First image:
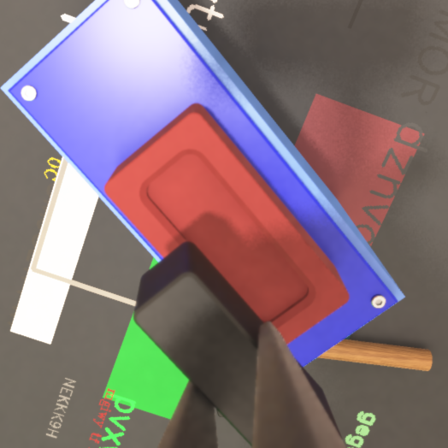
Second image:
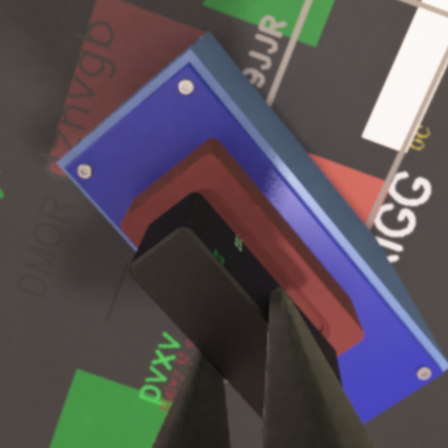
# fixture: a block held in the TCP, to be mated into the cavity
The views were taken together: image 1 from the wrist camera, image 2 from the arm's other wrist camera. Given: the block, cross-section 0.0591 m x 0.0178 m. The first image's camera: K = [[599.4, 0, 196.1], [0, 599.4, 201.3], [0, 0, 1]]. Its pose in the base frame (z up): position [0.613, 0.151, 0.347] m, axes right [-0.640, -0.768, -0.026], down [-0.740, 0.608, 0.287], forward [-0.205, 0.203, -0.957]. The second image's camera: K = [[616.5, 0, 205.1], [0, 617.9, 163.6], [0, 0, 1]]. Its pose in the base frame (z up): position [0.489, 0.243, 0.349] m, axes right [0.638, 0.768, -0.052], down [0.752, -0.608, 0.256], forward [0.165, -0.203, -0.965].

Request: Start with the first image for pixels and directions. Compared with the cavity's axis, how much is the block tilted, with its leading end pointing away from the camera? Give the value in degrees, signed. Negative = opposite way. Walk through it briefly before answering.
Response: Leading end at x=234, y=337
20 mm back along its center line: x=240, y=376
If it were straight, that would be at x=237, y=379
The difference has a component of 2.9 px nearer to the camera
At about 3.69 px/mm, that's 2.9 / 3.69 = 0.8 mm
Its back end leans asin(0.8 / 20) = 2° that way, so its leading end points further from the camera
Answer: +2

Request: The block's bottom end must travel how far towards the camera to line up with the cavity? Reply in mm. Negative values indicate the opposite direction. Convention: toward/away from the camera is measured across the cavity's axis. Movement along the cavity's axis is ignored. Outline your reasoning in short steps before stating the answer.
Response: The first image: leading end at x=234, y=337, cavity at x=229, y=244
The second image: leading end at x=243, y=291, cavity at x=243, y=281
Let g be the gap along the axis, d the offset away from the first image's camera, and s the offset to the right in the first image
s ≈ -0.5 mm
In the first image it looks 24.8 mm out along the axis: 0.36 g + 0.93 d = 24.8
In the second image it looks 2.6 mm out along the axis: 0.43 g - 0.9 d + 0.04 s = 2.6
Solving: g = 34.2 mm, d = 13.4 mm
Answer: +13.4

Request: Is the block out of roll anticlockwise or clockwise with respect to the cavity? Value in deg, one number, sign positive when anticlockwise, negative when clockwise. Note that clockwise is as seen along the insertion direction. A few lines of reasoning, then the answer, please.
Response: Across its leading end, its midline runs from x=210, y=355 to x=258, y=319
Matched to the cavity, that would run from x=210, y=355 to x=258, y=319
So it's rolled about 0°
Answer: 0
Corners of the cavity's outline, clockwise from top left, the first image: x=140, y=192, x=191, y=150, x=314, y=295, x=264, y=331
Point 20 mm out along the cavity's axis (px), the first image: x=231, y=269
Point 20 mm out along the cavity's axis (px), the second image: x=244, y=312
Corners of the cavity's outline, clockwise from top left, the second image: x=156, y=229, x=206, y=189, x=328, y=332, x=278, y=367
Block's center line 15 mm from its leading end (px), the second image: x=241, y=323
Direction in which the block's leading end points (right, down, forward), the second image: [0.09, -0.30, 0.95]
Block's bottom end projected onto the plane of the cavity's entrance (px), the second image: x=242, y=242
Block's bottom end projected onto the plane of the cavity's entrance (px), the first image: x=230, y=284

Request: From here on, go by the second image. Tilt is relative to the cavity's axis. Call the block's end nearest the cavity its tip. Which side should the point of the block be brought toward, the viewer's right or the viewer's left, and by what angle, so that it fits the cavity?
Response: The viewer's left, 2°

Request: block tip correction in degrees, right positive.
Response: -2
